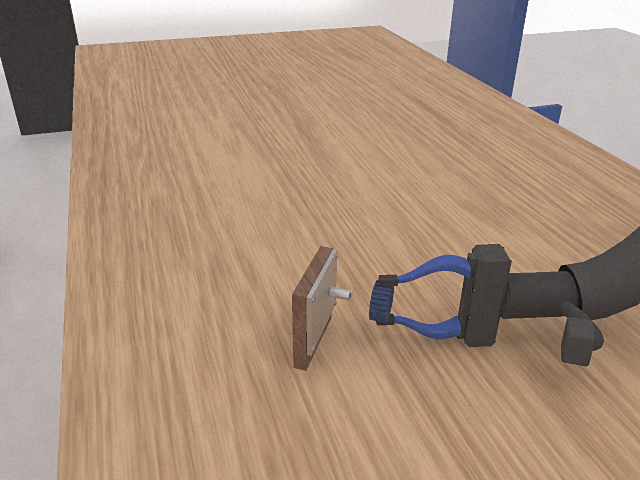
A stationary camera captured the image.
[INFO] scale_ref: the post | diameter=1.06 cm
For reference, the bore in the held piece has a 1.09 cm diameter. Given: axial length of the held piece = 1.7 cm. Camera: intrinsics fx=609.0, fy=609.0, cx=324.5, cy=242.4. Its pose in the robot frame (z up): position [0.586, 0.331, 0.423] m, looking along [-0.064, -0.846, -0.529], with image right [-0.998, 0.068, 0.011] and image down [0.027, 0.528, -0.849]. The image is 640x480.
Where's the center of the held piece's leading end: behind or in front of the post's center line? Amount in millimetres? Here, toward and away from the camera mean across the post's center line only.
Hard to tell from this view: somewhere between 6.0 mm in front and 17.0 mm behind. I'd look again from closer, or from another side.

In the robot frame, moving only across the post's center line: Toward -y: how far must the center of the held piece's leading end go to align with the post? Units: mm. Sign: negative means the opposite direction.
0.0

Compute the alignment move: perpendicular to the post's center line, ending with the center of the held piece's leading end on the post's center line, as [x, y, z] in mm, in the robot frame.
[0.0, 0.0, 0.0]

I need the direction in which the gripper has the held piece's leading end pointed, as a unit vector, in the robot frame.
[0.93, -0.36, 0.00]

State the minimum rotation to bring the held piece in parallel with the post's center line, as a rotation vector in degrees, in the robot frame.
[0, 0, 0]

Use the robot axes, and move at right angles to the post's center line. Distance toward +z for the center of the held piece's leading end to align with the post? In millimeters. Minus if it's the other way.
0.0
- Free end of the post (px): (351, 295)
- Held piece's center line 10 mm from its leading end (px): (383, 301)
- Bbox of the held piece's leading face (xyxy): [369, 281, 377, 317]
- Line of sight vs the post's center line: 79°
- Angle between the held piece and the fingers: 21°
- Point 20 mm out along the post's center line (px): (371, 299)
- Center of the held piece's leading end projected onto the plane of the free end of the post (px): (351, 295)
